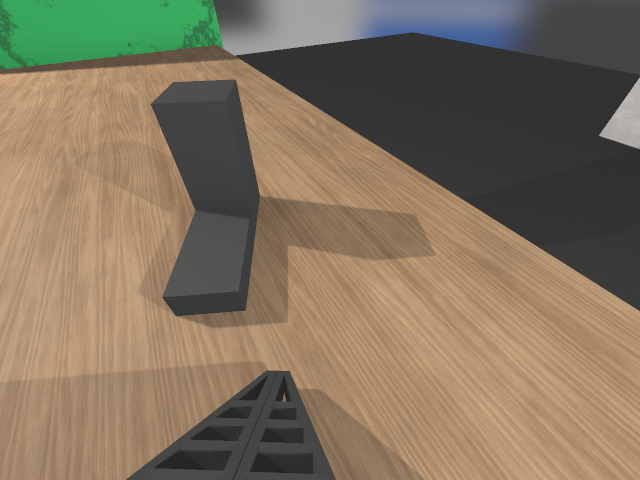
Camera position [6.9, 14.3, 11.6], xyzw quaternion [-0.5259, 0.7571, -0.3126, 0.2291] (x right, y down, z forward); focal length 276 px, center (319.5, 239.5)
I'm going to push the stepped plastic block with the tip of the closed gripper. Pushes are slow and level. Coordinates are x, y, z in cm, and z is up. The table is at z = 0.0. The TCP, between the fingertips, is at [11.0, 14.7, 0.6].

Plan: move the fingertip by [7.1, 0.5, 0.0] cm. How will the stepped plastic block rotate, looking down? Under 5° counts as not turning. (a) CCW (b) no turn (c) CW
c

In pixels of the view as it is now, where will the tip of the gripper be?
[238, 253]
